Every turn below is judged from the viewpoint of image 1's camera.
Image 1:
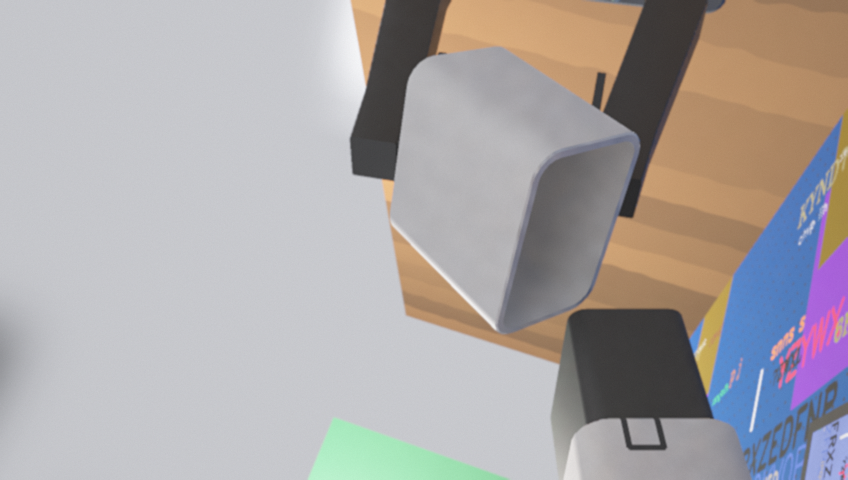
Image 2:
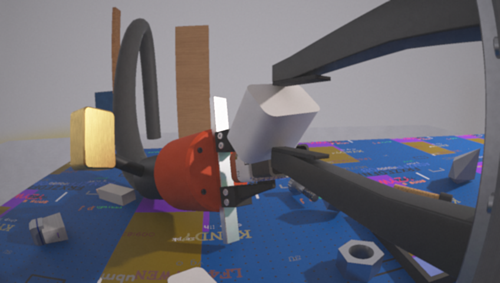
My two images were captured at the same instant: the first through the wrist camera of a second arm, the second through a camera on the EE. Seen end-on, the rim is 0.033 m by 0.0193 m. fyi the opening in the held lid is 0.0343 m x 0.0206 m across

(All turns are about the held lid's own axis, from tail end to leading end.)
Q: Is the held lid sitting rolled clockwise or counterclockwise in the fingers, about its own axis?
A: Clockwise
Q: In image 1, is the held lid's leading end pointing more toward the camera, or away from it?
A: Toward
